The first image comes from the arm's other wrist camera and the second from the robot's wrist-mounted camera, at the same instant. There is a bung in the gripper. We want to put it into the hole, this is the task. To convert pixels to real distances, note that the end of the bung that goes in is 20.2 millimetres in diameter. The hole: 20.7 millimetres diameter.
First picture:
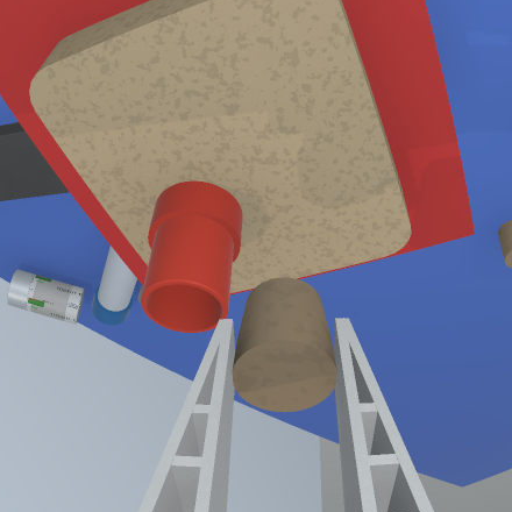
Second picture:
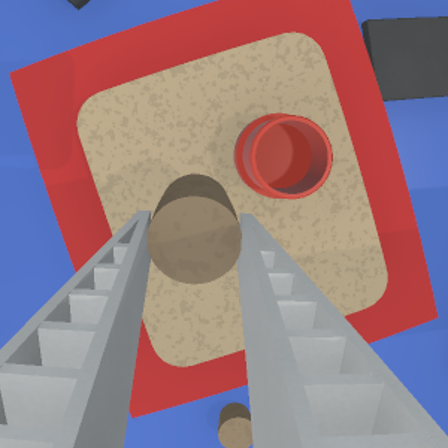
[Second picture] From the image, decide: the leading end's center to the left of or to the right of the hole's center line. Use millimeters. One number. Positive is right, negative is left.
-27
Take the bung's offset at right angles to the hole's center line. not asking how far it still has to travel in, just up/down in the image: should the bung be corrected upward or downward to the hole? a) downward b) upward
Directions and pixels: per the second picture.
b
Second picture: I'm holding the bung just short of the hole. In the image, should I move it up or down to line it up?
up
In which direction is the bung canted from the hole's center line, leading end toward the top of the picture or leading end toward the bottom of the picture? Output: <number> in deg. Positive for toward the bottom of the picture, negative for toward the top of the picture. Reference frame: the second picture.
-14
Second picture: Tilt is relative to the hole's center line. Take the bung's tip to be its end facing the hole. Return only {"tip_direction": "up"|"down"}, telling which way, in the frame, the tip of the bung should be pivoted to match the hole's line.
{"tip_direction": "down"}
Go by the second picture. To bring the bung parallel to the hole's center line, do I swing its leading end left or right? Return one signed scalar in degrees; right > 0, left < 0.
-1
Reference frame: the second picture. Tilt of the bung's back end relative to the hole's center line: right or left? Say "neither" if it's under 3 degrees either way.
neither
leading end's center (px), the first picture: [284, 307]
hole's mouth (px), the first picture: [184, 308]
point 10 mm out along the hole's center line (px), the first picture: [179, 339]
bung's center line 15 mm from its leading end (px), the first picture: [284, 351]
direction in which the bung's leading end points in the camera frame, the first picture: [0.00, -0.42, 0.91]
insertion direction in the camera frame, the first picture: [0.01, -0.62, 0.78]
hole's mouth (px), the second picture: [292, 157]
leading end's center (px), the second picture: [195, 206]
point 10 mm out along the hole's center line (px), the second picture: [298, 157]
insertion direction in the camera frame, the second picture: [-0.01, -0.14, 0.99]
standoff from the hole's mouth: 10 mm
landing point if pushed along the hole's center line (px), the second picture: [195, 203]
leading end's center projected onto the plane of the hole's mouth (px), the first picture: [284, 276]
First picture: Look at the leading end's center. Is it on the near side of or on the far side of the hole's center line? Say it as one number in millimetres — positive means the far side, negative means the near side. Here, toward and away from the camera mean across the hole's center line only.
-17
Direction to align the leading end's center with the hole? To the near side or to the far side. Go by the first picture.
far side
